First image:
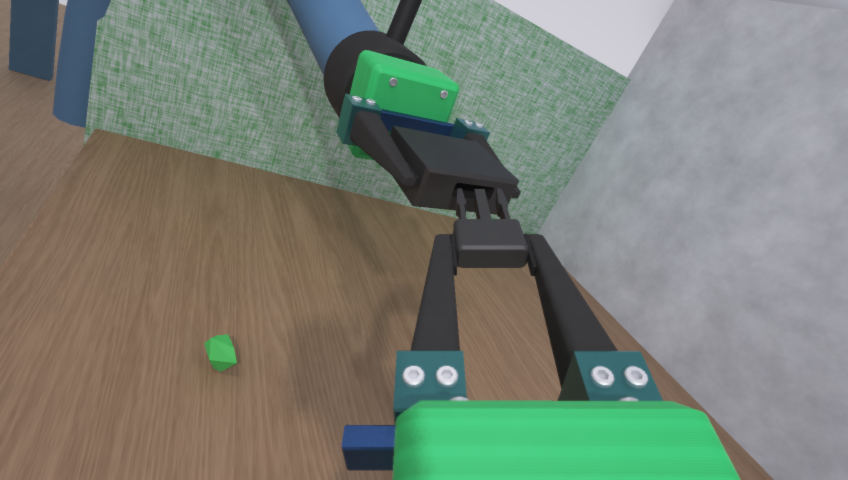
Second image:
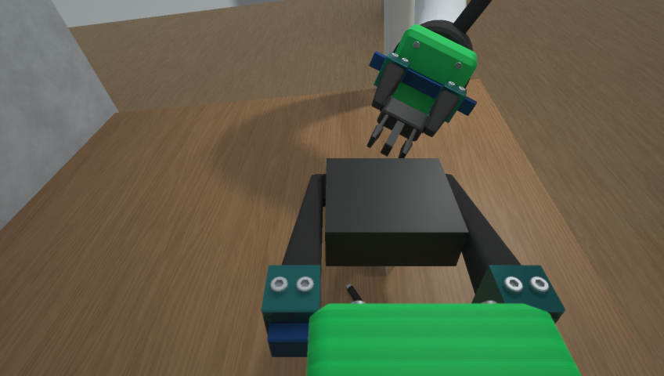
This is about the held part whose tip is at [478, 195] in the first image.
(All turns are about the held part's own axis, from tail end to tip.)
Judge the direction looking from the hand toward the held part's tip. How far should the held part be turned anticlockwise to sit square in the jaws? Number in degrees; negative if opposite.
0
